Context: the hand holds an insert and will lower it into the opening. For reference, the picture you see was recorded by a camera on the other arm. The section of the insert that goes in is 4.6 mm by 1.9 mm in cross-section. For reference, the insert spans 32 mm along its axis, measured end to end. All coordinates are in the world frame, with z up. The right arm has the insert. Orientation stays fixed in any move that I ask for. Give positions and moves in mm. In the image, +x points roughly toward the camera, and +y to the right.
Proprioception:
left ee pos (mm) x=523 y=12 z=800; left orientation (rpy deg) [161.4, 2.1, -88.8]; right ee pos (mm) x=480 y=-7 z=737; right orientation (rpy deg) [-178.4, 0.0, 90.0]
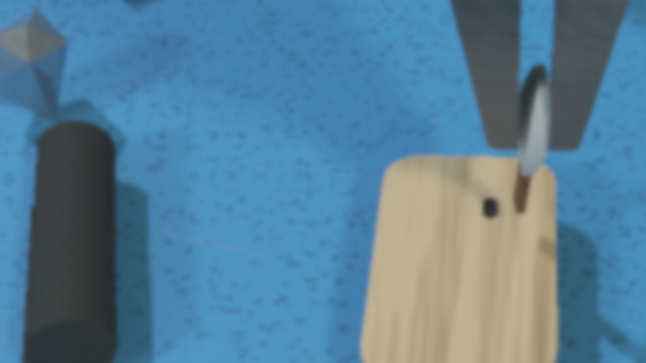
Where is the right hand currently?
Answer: x=480 y=-7 z=737
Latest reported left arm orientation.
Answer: [161.4, 2.1, -88.8]
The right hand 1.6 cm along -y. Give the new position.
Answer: x=480 y=-23 z=737
